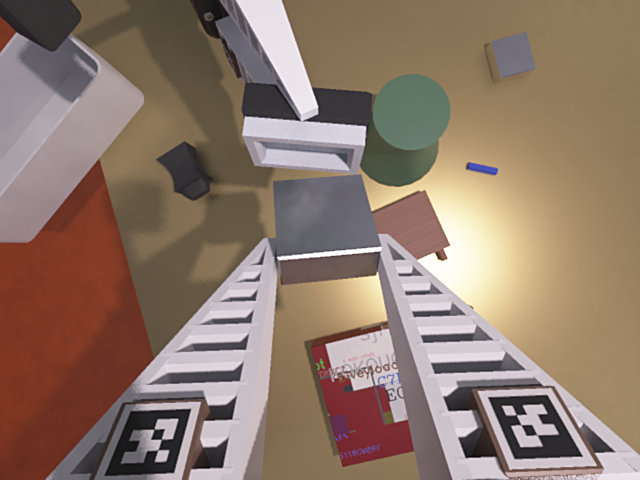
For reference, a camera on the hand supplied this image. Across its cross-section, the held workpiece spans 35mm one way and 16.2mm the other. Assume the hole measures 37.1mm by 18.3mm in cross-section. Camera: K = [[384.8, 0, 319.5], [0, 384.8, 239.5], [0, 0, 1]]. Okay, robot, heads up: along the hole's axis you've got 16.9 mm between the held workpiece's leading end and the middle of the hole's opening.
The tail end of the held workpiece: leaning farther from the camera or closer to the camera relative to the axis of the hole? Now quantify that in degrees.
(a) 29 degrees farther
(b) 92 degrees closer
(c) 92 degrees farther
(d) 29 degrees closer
d
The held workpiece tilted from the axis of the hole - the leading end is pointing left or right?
Left
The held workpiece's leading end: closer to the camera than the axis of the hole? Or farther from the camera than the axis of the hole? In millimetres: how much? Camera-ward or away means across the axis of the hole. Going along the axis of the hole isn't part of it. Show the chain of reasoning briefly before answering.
Leading end at (317, 191), hole at (304, 156)
Gap along the axis ≈ 16.9 mm
Pushed straight in, it lands at (321, 153)
Its miss has a component of 4.6 px closer to the camera
Scale that way ≈ 1.0 px/mm
Offset = 4.6 / 1.0 = 4.6 mm
Answer: 4.6 mm closer
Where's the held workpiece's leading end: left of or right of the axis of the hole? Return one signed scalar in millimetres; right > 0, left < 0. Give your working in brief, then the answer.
Leading end at (317, 191), hole at (304, 156)
Gap along the axis ≈ 16.9 mm
Pushed straight in, it lands at (321, 153)
Its miss has a component of 15.9 px right
Scale that way ≈ 2.35 px/mm
Offset = 15.9 / 2.35 = 6.8 mm
Answer: 6.8
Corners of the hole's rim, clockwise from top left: (258, 143), (349, 150), (346, 168), (264, 161)
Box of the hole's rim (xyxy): [258, 143, 349, 168]
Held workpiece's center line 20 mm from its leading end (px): (323, 227)
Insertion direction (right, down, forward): [0.09, -0.97, 0.21]
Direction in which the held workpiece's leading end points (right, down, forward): [-0.11, -0.76, 0.64]
